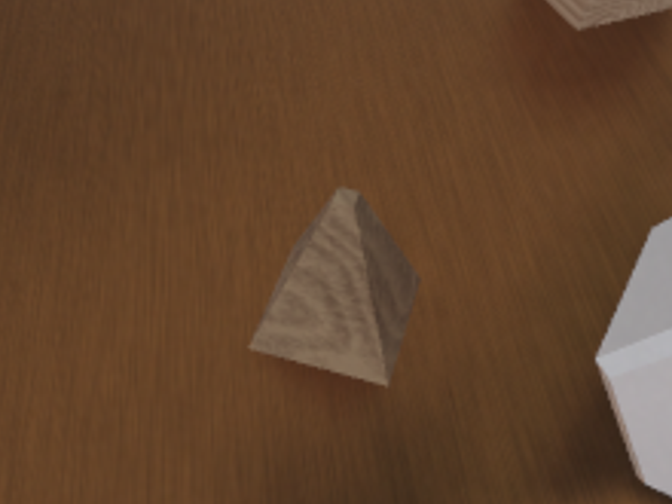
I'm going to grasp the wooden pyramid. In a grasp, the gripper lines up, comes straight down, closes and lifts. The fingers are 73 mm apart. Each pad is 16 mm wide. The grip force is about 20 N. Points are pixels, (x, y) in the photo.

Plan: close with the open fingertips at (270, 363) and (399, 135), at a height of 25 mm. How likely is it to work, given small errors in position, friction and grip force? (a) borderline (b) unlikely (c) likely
c
